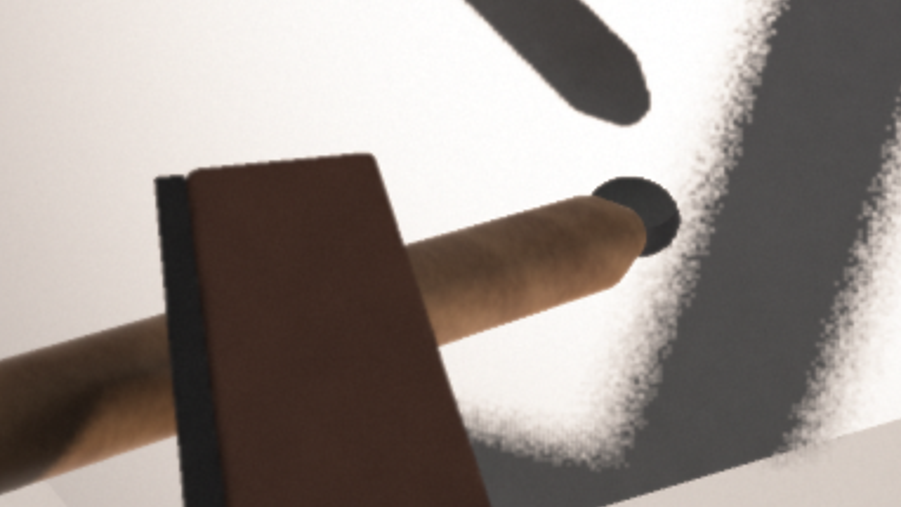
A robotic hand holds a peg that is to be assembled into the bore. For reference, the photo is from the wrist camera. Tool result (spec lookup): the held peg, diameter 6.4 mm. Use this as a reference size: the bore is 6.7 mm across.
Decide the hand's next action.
Swing the peg's back end 31.6° right and 13.5° away from the camera, pivoting on its tip. Shift the peg 5 mm away from the camera. Then push it straight in.
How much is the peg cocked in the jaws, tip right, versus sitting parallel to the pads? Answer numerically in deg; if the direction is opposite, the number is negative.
45.5
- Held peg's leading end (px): (623, 232)
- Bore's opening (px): (632, 217)
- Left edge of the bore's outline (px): (584, 210)
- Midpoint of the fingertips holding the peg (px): (17, 356)
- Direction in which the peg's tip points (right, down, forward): [0.68, -0.06, 0.73]
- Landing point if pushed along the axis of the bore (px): (633, 156)
